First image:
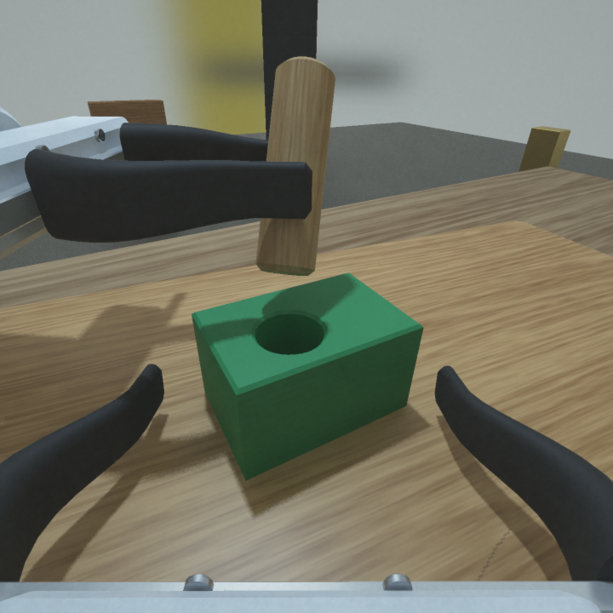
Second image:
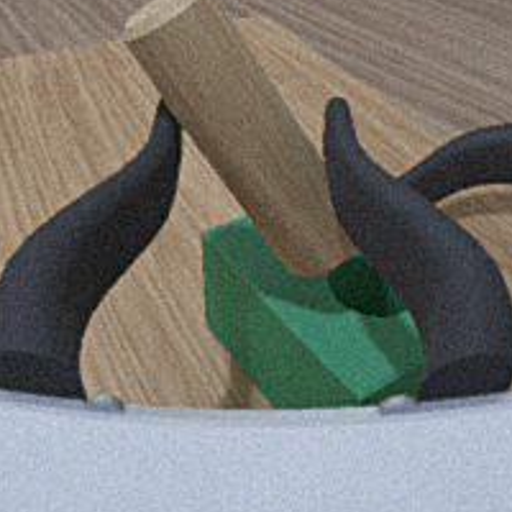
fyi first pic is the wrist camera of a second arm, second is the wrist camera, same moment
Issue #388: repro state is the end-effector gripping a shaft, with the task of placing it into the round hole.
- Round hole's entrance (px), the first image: (289, 330)
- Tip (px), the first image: (284, 273)
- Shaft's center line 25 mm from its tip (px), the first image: (292, 201)
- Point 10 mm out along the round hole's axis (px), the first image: (289, 305)
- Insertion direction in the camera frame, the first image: [-0.02, 0.84, 0.54]
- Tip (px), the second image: (327, 248)
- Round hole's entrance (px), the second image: (378, 281)
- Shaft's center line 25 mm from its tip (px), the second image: (273, 171)
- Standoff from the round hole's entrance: 14 mm
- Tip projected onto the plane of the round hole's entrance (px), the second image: (323, 291)
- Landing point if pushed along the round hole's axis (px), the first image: (285, 307)
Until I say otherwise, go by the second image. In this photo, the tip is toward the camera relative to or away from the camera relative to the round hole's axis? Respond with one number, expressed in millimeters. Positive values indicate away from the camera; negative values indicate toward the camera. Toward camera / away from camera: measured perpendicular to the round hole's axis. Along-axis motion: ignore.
-6
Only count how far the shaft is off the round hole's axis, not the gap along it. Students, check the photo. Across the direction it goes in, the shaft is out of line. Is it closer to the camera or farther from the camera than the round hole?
Closer
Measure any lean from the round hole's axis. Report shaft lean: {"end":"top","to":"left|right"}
{"end":"top","to":"left"}
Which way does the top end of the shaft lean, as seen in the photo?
Left
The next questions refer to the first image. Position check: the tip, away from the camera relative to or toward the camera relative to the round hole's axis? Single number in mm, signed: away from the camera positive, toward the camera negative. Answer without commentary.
14
